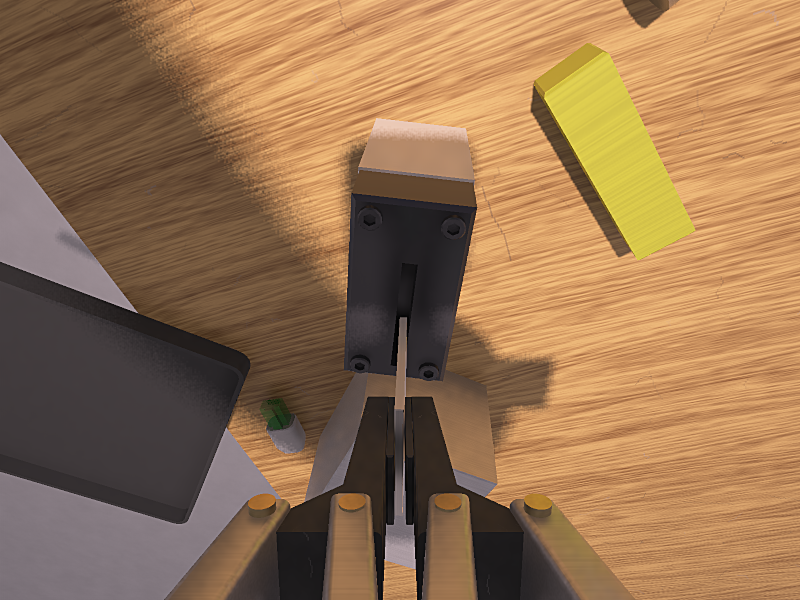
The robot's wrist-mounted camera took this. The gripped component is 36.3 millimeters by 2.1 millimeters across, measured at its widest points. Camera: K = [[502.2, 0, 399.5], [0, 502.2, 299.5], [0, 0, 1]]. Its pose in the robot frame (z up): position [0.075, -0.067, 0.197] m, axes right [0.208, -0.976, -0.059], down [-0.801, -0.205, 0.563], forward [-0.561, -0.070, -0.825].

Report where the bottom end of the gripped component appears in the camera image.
(402, 366)
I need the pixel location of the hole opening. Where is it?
(403, 318)
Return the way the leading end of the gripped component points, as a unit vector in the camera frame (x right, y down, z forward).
[0.03, -0.48, 0.87]
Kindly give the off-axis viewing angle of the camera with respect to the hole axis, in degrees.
37
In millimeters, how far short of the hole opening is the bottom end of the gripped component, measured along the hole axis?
3.1 mm
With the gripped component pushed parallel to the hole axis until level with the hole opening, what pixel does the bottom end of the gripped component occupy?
(403, 359)
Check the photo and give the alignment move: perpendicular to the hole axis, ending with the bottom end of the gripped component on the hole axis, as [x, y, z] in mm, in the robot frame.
[16.0, 3.5, 0.0]
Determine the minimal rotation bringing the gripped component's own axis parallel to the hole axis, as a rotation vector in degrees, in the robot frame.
[-1, -6, 0]
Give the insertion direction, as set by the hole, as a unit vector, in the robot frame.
[0.00, 0.00, -1.00]
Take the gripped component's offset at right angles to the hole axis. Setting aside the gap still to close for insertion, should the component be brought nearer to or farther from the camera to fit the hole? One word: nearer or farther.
nearer
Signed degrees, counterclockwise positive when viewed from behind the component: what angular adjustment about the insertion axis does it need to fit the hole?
-5
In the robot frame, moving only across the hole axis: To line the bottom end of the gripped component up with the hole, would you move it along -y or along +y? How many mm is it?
3.5 mm +y
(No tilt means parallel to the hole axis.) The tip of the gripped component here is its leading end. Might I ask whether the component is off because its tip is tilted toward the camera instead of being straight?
No
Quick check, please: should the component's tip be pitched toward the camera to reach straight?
Yes
